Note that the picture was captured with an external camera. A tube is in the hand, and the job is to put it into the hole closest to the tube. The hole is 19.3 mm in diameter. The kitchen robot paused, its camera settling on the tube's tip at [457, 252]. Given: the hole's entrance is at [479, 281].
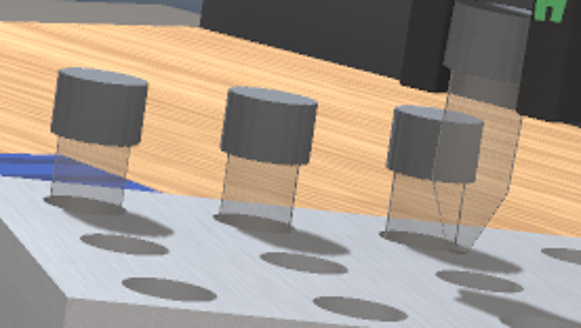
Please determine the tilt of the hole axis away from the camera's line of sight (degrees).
79.4
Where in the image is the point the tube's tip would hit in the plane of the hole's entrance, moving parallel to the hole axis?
[452, 285]
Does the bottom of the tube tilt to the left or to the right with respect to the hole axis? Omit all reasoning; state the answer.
left
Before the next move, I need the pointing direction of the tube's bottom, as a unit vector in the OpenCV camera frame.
[-0.17, 0.98, 0.07]
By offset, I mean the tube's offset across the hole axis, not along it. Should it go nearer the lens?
No
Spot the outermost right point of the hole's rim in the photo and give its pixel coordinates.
[524, 289]
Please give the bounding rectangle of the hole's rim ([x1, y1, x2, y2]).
[435, 270, 524, 292]
